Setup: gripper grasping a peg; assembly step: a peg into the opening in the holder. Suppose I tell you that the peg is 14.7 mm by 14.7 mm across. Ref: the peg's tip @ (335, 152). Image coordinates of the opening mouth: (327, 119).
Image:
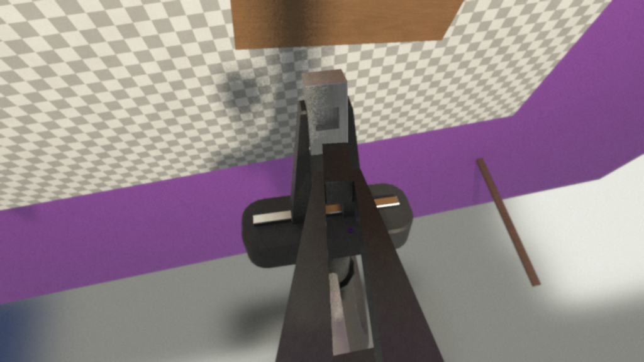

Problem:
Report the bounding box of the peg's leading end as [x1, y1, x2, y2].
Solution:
[323, 142, 346, 162]
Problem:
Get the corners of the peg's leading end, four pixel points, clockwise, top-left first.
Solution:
(323, 144), (346, 142), (346, 161), (324, 162)
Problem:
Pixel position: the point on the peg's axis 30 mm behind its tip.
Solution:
(338, 186)
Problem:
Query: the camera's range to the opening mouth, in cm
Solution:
22.3 cm
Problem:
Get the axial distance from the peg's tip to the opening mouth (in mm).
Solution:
28.2 mm
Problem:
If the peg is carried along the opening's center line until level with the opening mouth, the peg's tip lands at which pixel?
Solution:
(327, 128)
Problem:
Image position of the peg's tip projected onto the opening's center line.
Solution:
(335, 143)
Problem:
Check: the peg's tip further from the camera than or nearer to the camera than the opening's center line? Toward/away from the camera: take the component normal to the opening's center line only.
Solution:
Further
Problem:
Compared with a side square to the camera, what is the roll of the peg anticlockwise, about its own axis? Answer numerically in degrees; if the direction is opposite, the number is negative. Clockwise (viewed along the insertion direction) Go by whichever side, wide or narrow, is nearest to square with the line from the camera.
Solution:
-3
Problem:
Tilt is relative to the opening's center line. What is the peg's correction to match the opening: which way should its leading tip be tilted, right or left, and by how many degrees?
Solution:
Left, 7 degrees
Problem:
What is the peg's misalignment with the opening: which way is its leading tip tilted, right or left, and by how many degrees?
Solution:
Right, 7 degrees
